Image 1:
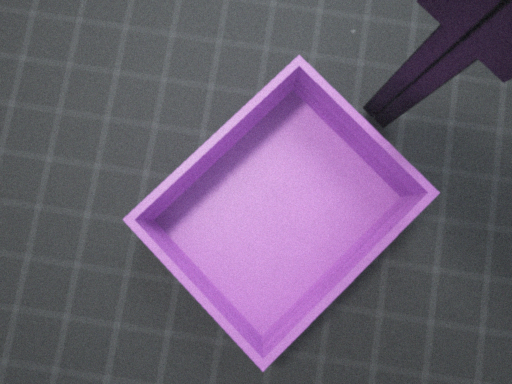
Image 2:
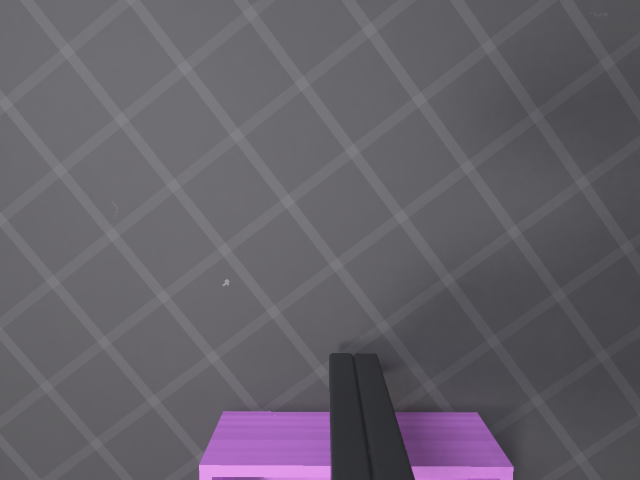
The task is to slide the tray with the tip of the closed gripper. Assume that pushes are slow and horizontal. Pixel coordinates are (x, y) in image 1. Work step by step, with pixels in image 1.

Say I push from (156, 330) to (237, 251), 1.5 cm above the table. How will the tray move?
Center of mass: (278, 207)
Looking along the push, its line passes 0.1 cm right of the center of mass.
That leaves almost no lever to turn it.
Answer: It slides along with almost no turn.
